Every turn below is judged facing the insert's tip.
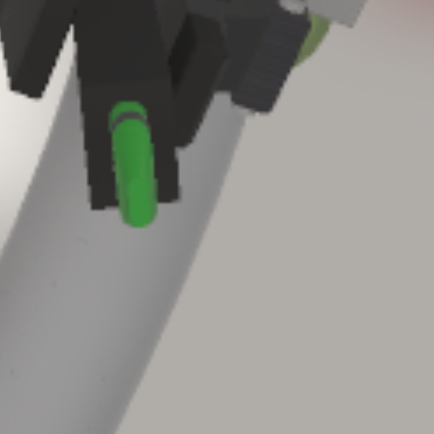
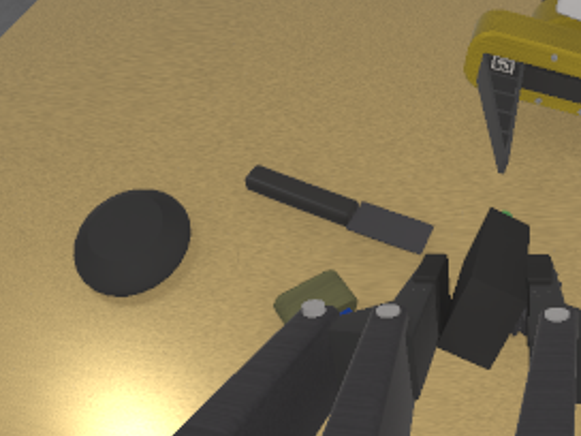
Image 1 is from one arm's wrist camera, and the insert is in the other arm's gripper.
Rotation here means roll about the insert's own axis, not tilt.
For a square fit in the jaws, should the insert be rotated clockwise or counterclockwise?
clockwise
